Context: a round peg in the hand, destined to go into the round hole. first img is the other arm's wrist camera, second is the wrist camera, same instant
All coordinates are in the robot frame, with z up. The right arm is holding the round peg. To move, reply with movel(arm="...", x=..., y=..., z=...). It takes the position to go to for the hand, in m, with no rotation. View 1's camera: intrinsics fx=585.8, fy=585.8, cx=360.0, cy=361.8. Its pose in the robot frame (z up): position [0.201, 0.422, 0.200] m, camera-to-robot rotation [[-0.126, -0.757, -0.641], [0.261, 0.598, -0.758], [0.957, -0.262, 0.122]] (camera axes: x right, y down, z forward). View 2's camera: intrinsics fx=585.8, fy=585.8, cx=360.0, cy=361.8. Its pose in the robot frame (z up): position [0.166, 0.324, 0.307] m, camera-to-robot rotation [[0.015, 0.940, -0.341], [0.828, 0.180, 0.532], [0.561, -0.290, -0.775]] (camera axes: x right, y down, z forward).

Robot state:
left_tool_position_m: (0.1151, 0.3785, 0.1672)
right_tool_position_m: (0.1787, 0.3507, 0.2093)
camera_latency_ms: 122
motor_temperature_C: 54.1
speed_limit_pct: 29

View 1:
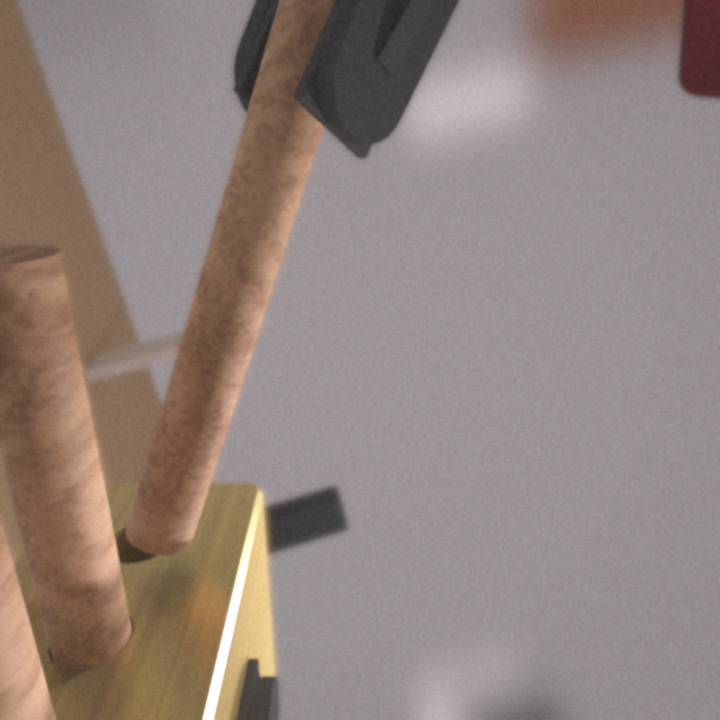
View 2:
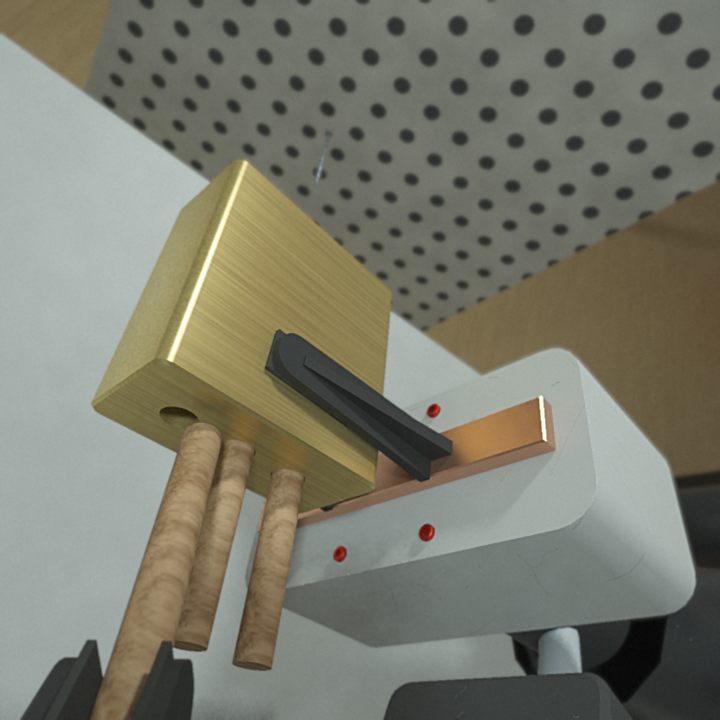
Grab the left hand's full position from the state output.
(0.1151, 0.3785, 0.1672)

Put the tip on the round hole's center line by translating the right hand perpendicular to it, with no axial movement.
movel(arm="right", x=0.1779, y=0.3451, z=0.2055)
